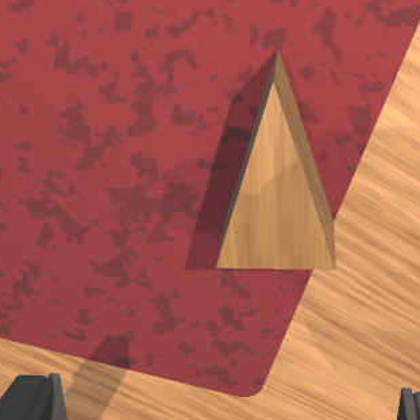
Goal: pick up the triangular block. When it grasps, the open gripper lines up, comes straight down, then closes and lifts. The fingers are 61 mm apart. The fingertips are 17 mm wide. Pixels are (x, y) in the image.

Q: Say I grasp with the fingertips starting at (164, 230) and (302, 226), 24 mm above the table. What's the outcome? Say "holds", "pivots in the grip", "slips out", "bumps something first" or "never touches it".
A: bumps something first
